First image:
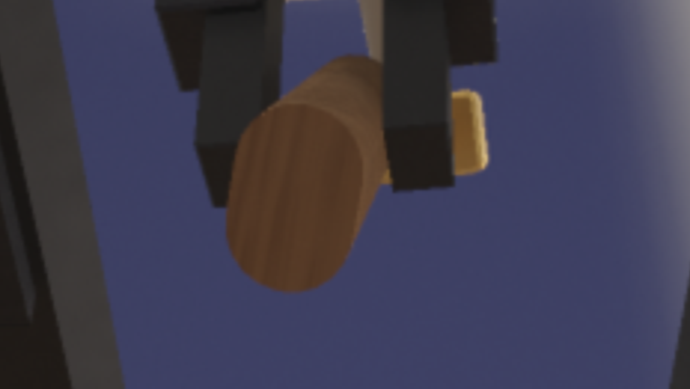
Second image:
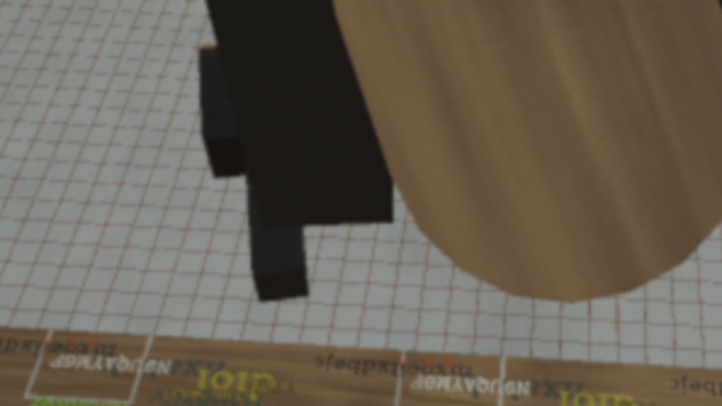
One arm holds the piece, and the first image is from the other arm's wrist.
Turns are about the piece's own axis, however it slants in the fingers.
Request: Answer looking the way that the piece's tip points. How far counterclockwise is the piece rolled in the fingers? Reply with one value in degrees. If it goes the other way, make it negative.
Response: +17.3
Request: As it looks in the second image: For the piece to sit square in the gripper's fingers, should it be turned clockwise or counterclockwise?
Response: Clockwise
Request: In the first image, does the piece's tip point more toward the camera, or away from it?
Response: Toward
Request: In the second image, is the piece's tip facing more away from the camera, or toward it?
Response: Away
